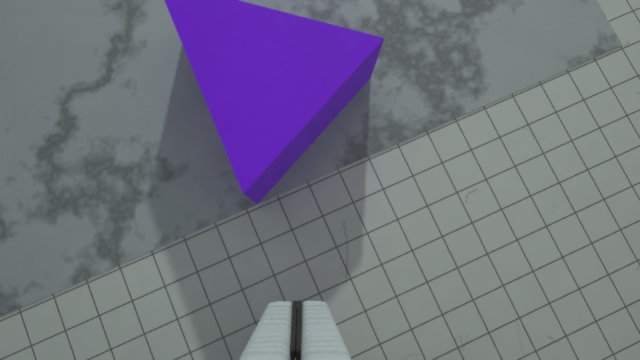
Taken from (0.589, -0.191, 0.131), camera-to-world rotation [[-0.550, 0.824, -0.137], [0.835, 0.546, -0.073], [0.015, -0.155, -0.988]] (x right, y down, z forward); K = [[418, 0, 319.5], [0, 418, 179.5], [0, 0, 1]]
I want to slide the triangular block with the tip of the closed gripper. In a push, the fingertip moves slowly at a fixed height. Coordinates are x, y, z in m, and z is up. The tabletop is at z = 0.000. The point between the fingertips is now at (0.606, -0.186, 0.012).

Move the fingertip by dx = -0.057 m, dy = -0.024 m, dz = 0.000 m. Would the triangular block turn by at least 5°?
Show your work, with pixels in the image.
The push goes from (297, 306) to (337, 96).
In the image, it goes mostly up.
The center of mass is at (266, 86).
The push's line passes right of the center of mass.
Pushing up, right of the center of mass, turns it counterclockwise.
Answer: Yes.
